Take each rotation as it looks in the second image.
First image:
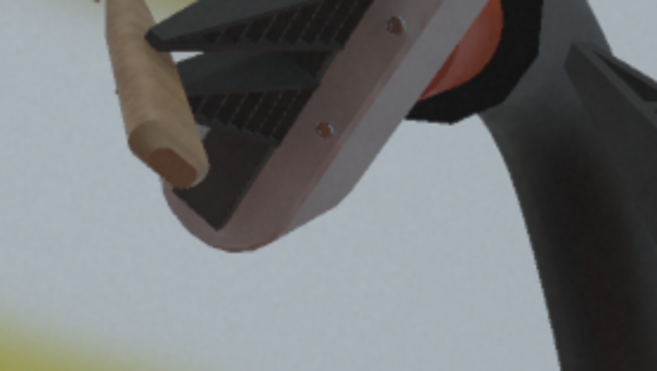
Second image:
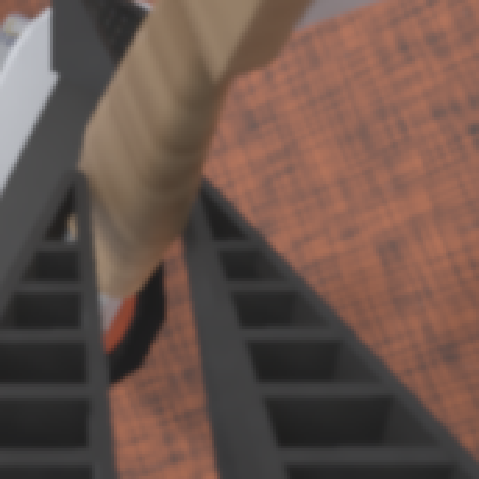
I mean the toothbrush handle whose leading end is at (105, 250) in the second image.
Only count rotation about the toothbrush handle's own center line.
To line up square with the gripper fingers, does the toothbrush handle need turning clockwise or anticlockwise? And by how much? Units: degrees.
Clockwise, 20°
